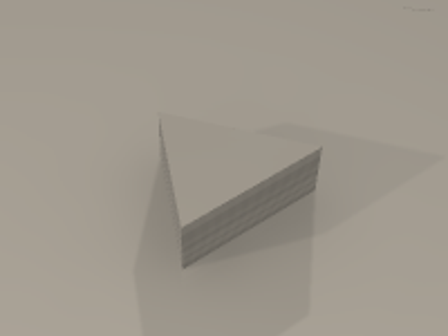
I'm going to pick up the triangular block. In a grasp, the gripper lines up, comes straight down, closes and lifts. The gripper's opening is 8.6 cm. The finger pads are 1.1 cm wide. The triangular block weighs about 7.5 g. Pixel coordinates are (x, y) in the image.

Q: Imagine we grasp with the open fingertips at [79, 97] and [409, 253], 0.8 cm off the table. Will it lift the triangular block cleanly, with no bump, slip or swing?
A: Yes
